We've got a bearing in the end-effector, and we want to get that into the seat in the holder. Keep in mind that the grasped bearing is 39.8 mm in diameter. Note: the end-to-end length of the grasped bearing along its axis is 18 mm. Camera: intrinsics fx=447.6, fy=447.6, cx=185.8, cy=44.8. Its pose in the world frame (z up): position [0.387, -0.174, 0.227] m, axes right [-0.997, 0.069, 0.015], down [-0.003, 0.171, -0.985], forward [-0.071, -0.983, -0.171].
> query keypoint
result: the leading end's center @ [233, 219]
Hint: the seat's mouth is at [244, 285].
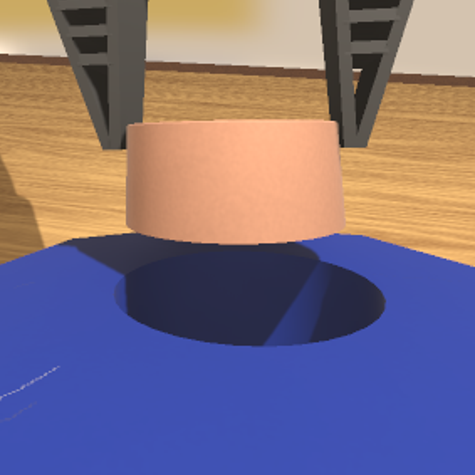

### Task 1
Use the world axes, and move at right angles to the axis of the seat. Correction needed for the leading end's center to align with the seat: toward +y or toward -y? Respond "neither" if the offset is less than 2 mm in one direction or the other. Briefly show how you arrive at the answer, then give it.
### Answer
Move to the right ≈ 1.6 mm, along [-0.98, 0.16, 0.06]
Move away from the viewer ≈ -12.5 mm, along [-0.18, -0.92, -0.35]
y: 1.6 × 0.16 + -12.5 × -0.92 = 11.8 mm
Answer: +y
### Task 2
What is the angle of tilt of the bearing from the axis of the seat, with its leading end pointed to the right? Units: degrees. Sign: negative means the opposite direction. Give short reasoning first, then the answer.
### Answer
Leading end at [233, 219]
10 mm back along its center line: [231, 164]
If it were straight, that would be at [231, 164]
The difference has a component of 0.2 px to the left
At about 5.26 px/mm, that's 0.2 / 5.26 = 0.0 mm
Its back end leans asin(0.0 / 10) = 0° that way
Answer: 0
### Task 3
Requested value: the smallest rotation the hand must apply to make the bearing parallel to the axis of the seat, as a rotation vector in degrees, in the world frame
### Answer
[-1, 0, 0]
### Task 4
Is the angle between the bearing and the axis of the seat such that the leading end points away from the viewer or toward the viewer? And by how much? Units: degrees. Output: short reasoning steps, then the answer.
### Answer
If it were straight, the bearing would be seen about 80° from end-on
It's seen about 80° from end-on
Its back end leans 80 - 80 = 0°
Answer: 0°
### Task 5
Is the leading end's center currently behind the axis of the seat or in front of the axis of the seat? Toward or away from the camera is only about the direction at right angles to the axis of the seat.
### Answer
behind
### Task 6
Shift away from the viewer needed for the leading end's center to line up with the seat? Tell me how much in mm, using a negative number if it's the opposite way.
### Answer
-12.5
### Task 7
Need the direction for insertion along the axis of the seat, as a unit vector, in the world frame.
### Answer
[0.00, 0.35, -0.94]
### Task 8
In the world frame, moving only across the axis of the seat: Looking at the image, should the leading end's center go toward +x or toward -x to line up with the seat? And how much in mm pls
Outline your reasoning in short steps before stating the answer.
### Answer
Move to the right ≈ 1.6 mm, along [-0.98, 0.16, 0.06]
Move away from the viewer ≈ -12.5 mm, along [-0.18, -0.92, -0.35]
x: 1.6 × -0.98 + -12.5 × -0.18 = 0.7 mm
Answer: 0.7 mm +x
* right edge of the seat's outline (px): [378, 288]
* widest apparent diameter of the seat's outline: 272 px
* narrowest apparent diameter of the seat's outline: 95 px
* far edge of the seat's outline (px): [242, 251]
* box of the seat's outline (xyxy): [113, 251, 385, 345]
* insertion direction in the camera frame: [0.01, 0.98, -0.19]
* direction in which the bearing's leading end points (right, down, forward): [0.01, 0.98, -0.20]
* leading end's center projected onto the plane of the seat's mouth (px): [234, 261]
